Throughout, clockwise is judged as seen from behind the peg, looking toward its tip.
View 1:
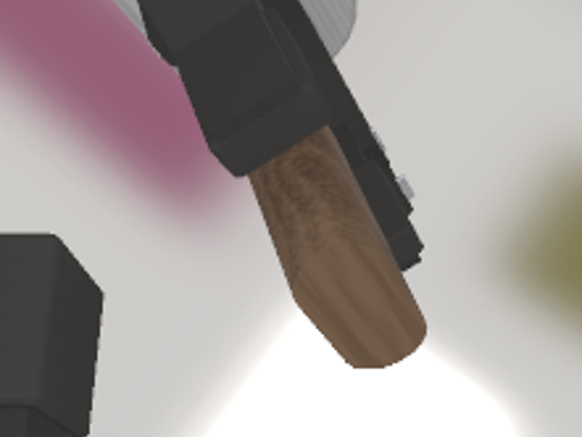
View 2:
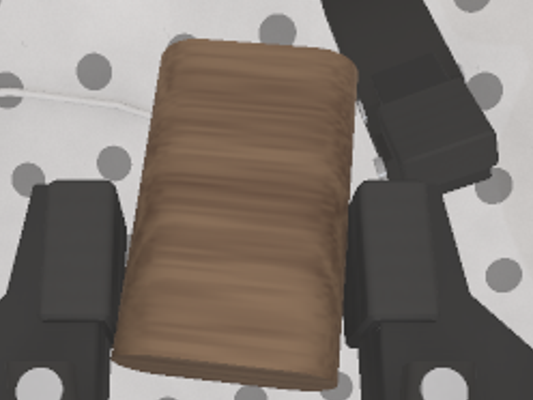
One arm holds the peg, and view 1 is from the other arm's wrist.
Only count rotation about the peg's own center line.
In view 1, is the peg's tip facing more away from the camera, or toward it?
toward
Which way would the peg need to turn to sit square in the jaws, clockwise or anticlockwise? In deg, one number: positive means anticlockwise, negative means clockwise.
-3
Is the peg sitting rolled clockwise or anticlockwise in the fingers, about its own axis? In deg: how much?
3 degrees anticlockwise
